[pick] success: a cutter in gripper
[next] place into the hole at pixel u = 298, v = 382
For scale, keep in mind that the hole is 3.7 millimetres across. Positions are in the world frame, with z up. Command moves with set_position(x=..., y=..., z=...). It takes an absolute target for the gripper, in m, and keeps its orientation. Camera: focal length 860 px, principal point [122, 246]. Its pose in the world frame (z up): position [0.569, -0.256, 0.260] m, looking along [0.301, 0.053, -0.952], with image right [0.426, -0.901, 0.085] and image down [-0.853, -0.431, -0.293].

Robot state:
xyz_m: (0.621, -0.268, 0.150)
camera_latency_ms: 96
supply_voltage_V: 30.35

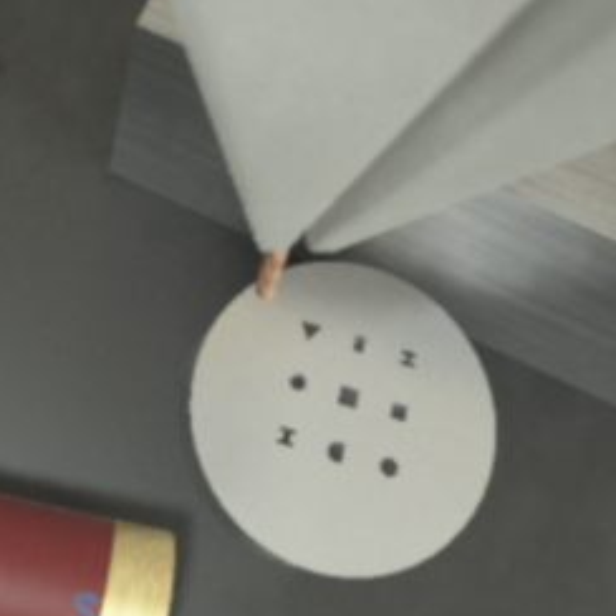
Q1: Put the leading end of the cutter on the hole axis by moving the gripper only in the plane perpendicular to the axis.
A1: set_position(x=0.620, y=-0.289, z=0.150)
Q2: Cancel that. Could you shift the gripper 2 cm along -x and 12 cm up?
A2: set_position(x=0.601, y=-0.268, z=0.270)
